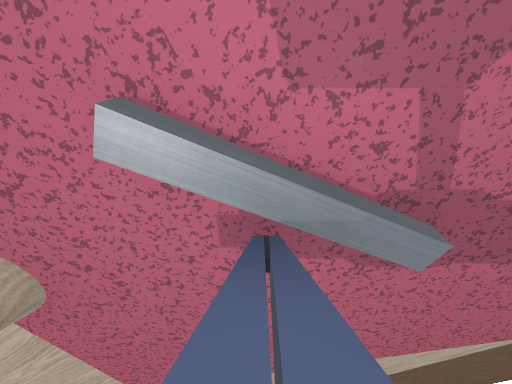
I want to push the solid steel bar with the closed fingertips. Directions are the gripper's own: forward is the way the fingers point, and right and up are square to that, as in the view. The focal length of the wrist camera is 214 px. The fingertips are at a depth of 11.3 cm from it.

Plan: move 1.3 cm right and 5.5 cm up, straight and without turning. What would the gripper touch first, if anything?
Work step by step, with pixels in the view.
Path of the gripper's tip: [266, 242] to [302, 138]
Height above the table: 0.9 cm to 0.9 cm
After 1.0 cm, a finger hits the solid steel bar at [291, 226].
Answer: The solid steel bar
